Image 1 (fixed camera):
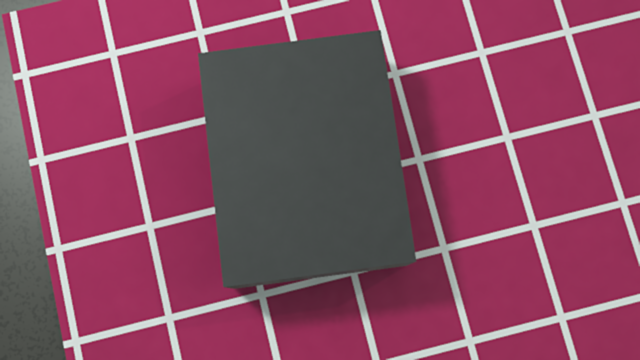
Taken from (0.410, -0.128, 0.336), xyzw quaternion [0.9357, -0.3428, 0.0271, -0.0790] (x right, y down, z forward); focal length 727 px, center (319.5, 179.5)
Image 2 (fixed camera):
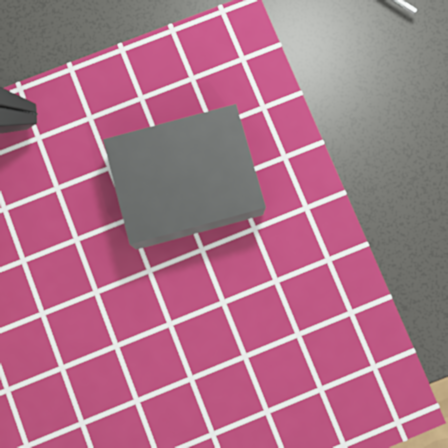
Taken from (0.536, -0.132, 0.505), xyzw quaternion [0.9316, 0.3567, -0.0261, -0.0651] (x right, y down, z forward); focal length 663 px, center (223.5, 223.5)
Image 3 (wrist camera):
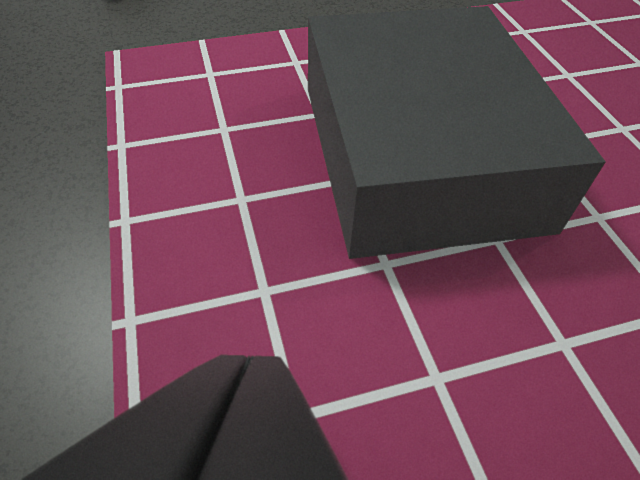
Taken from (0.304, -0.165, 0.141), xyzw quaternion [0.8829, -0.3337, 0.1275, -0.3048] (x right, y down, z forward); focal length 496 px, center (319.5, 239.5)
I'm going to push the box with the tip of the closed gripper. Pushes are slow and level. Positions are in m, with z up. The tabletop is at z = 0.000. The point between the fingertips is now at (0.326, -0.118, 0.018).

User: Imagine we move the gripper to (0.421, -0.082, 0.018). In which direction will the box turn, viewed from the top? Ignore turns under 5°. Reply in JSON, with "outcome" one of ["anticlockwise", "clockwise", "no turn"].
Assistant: {"outcome": "no turn"}
